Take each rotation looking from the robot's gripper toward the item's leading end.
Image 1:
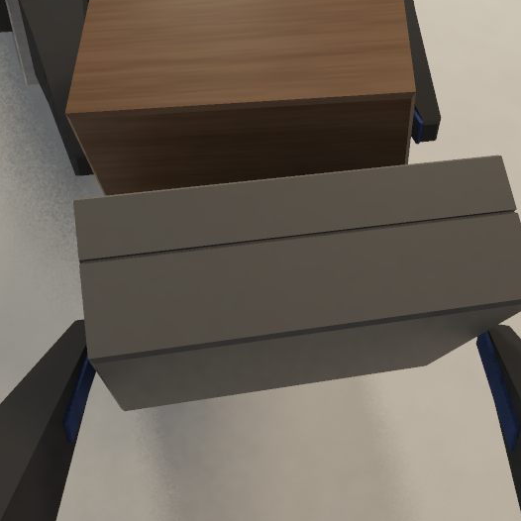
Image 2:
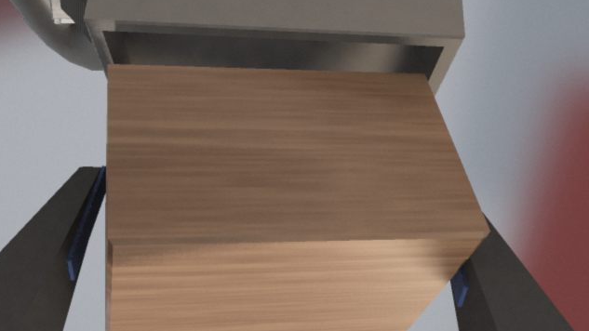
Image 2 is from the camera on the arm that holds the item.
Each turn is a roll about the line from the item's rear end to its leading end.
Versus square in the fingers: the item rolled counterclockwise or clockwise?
Clockwise
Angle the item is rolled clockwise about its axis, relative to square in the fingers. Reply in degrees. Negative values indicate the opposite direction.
+10
